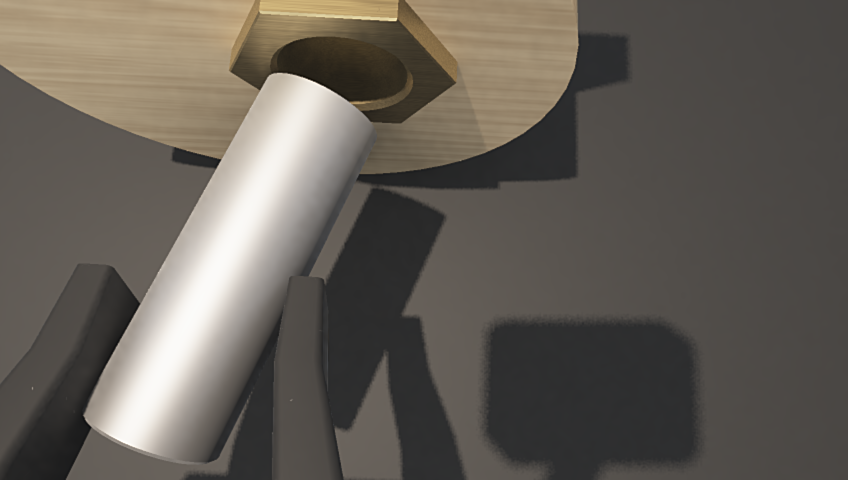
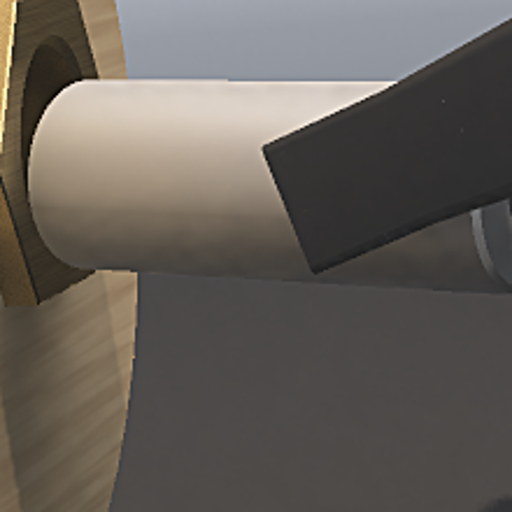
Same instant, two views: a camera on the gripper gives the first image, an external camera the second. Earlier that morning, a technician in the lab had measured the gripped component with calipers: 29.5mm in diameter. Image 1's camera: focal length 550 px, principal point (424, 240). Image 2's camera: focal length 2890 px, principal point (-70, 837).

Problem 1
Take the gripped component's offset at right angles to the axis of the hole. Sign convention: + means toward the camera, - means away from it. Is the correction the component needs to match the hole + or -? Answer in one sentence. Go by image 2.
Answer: The correction is -.
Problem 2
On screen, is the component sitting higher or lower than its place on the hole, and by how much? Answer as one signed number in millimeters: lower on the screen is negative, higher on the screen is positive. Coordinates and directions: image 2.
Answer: -5.2 mm
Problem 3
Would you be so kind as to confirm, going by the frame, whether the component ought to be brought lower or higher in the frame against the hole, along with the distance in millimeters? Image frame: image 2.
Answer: Higher, 5.2 mm
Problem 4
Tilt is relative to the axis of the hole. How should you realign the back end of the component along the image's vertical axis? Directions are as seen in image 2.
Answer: Tilt it up
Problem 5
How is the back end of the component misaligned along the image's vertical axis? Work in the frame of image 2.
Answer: Tilted down
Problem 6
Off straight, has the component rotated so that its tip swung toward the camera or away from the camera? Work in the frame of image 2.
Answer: Away from the camera
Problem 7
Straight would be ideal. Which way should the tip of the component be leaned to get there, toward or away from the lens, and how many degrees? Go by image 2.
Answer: Toward the lens, 21°
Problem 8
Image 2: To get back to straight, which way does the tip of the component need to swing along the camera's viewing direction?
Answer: Toward the camera
